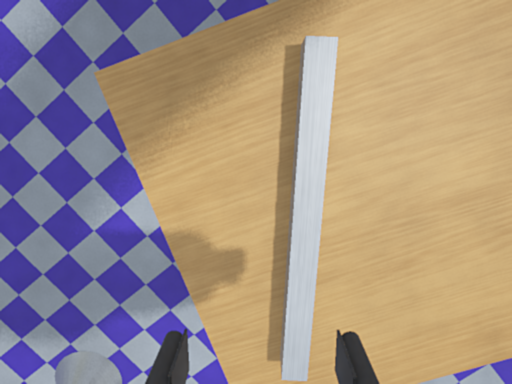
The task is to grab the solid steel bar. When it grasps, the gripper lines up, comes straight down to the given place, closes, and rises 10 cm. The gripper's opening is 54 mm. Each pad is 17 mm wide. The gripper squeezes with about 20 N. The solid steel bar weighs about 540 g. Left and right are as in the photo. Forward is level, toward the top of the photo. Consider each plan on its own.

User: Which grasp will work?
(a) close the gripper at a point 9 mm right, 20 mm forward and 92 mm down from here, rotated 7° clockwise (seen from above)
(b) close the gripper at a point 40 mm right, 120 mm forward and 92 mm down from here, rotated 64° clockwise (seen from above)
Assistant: (a)

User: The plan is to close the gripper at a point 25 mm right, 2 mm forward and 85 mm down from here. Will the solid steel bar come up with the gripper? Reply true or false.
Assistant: true

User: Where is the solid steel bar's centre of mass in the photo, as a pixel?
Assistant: (304, 223)

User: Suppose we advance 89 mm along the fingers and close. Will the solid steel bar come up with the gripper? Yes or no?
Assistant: No

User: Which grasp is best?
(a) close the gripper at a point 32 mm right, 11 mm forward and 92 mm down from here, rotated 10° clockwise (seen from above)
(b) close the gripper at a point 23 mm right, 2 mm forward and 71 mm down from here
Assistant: (a)

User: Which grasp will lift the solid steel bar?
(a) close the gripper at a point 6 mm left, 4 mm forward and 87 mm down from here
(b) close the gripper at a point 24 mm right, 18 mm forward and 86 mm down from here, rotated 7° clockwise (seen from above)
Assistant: (b)
